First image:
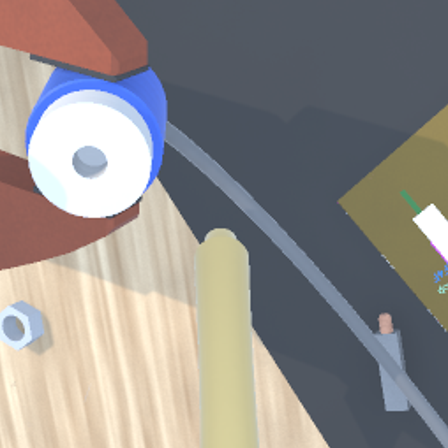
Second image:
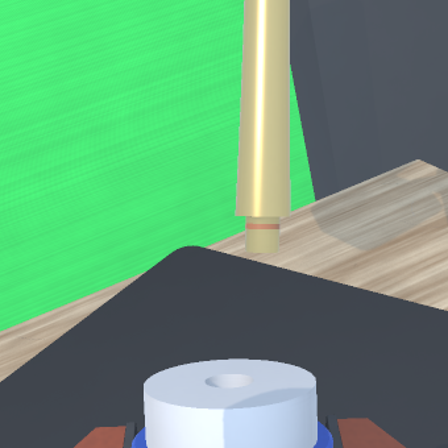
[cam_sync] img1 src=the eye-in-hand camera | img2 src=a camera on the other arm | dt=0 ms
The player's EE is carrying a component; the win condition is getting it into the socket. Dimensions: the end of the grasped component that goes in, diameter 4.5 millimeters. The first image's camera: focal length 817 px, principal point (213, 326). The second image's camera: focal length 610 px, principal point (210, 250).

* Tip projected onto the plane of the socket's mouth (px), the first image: (219, 205)
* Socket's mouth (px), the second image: (229, 380)
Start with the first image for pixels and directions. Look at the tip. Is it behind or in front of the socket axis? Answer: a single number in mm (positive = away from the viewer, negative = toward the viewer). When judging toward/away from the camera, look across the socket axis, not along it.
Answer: +4
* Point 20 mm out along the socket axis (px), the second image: (221, 184)
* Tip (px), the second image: (262, 251)
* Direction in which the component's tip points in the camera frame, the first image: [-0.02, -0.60, 0.80]
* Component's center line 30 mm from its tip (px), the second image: (266, 19)
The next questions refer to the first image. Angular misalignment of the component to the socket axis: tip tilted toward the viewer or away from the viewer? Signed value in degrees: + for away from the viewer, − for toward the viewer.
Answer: -3
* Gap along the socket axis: 12 mm
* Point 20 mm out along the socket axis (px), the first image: (71, 224)
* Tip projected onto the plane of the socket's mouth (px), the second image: (265, 338)
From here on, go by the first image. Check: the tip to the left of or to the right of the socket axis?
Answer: Right
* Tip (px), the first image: (220, 241)
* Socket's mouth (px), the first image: (89, 162)
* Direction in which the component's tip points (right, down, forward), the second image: [-0.01, 1.00, 0.06]
